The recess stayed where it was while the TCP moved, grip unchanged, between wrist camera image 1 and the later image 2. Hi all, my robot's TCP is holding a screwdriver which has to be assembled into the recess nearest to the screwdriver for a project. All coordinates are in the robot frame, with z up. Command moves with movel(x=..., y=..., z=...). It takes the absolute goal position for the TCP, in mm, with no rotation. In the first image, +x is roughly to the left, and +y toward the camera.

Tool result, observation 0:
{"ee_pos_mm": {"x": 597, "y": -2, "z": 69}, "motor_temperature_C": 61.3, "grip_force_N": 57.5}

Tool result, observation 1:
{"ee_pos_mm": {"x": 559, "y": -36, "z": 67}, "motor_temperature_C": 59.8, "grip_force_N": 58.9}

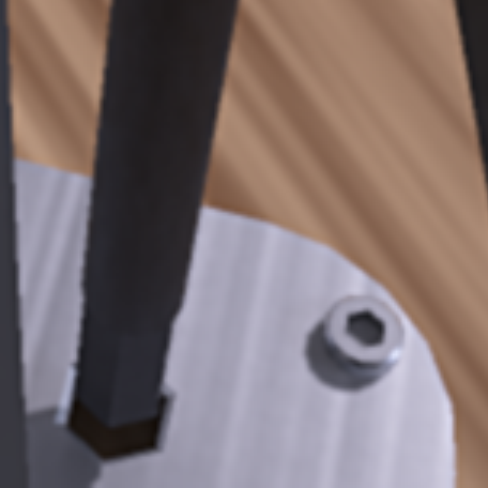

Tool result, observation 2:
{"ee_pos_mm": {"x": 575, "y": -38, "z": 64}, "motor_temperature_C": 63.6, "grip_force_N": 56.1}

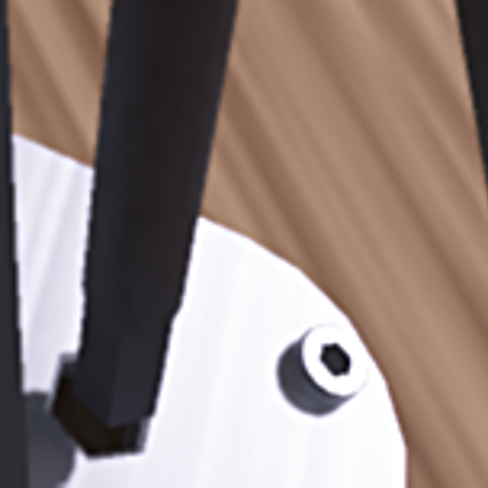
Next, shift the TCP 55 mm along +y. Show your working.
Now at {"x": 575, "y": -38, "z": 64}
Move by {"x": 0, "y": 55, "z": 0}
x: 575 + 0 = 575
y: -38 + 55 = 17
z: 64 + 0 = 64
Answer: movel(x=575, y=17, z=64)
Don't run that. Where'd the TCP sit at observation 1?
{"x": 559, "y": -36, "z": 67}
